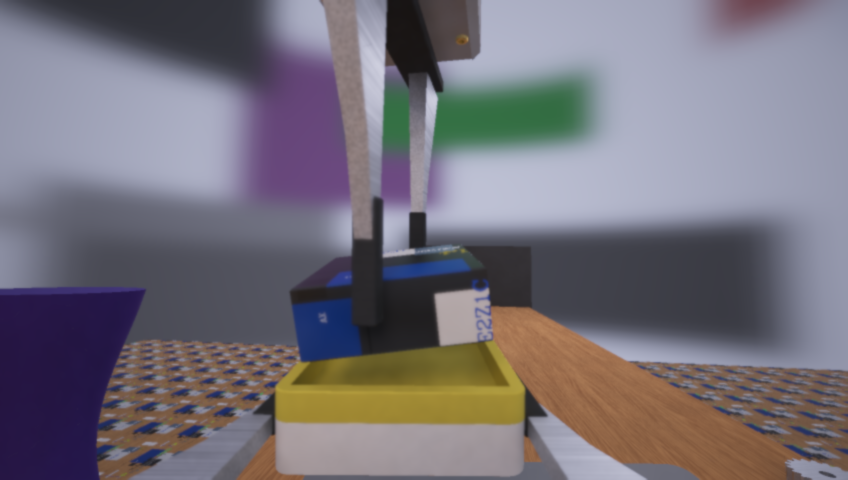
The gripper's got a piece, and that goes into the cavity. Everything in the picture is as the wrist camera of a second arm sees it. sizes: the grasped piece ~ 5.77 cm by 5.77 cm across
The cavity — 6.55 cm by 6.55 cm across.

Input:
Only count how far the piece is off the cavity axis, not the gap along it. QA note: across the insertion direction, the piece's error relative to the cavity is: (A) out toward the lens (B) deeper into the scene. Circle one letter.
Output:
A

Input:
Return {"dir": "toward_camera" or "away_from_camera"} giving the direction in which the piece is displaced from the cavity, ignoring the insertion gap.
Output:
{"dir": "toward_camera"}

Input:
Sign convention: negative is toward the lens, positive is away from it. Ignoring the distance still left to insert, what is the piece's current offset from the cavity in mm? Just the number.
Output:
-3.5

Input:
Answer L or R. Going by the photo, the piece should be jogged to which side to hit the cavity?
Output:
R

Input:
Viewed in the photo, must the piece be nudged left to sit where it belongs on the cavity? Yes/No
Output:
No

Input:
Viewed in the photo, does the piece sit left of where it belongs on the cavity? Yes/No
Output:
Yes

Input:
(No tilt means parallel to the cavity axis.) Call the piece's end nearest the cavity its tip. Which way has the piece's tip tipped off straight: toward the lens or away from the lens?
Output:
Away from the lens, by 5°.

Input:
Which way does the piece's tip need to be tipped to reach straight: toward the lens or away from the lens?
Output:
Toward the lens, by 5°.

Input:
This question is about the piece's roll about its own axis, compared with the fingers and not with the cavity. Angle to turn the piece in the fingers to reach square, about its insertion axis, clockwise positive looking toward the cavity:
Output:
+12°

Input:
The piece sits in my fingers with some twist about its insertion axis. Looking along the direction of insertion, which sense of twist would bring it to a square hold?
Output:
Clockwise

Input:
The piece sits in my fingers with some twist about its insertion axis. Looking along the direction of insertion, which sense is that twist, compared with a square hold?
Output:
Counterclockwise

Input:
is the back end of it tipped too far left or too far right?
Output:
left

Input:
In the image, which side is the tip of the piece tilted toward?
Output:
Right

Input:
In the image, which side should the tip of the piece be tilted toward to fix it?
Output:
Left
